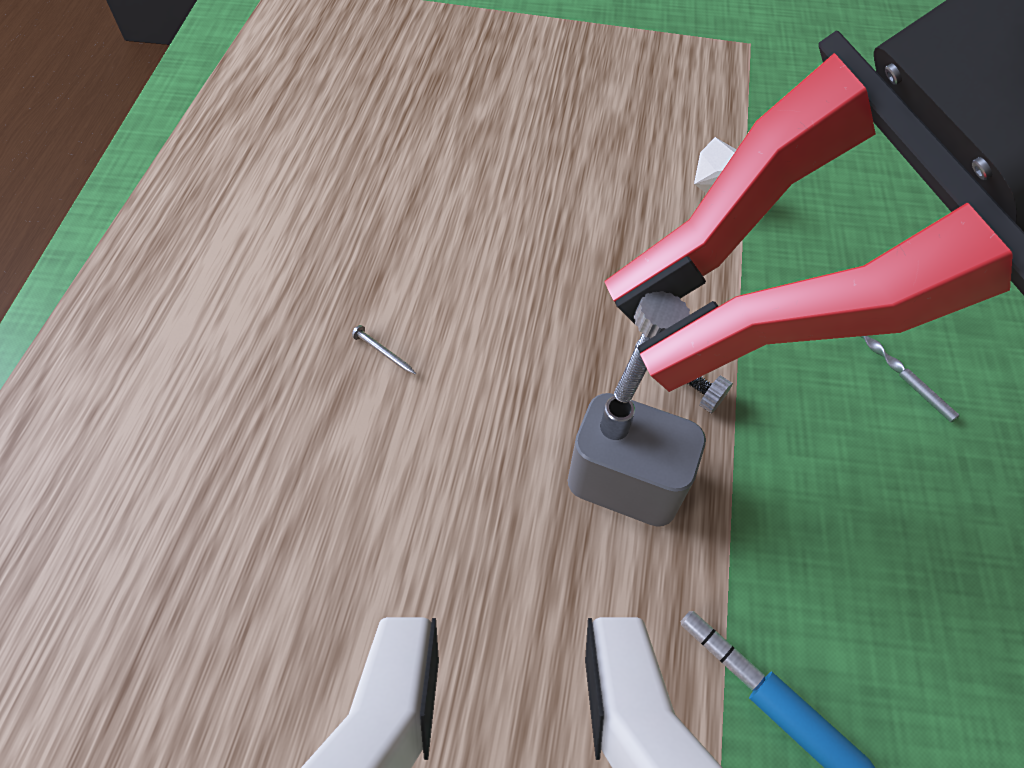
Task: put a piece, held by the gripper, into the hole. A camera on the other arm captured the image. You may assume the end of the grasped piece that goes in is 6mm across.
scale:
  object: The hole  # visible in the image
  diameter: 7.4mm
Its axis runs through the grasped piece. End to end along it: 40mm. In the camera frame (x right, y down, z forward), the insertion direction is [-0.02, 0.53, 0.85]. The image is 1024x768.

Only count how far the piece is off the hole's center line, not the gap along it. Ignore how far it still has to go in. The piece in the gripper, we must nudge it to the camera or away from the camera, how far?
Away from the camera, 1 mm.
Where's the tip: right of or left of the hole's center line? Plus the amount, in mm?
0 mm
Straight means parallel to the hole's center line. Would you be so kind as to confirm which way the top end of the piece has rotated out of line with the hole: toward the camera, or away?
Away
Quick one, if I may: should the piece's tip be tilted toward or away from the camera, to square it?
Away
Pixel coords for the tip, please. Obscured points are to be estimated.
(622, 395)
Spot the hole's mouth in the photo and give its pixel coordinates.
(620, 407)
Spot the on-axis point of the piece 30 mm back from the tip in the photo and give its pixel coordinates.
(654, 333)
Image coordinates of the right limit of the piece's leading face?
(631, 398)
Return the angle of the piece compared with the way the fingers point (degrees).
46°
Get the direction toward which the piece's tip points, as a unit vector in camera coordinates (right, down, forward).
[-0.17, 0.59, 0.79]
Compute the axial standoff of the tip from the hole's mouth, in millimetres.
9 mm
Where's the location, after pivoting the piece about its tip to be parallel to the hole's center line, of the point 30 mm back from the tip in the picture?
(638, 339)
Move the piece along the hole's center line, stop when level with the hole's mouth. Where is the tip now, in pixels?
(618, 409)
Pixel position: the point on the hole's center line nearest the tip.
(624, 393)
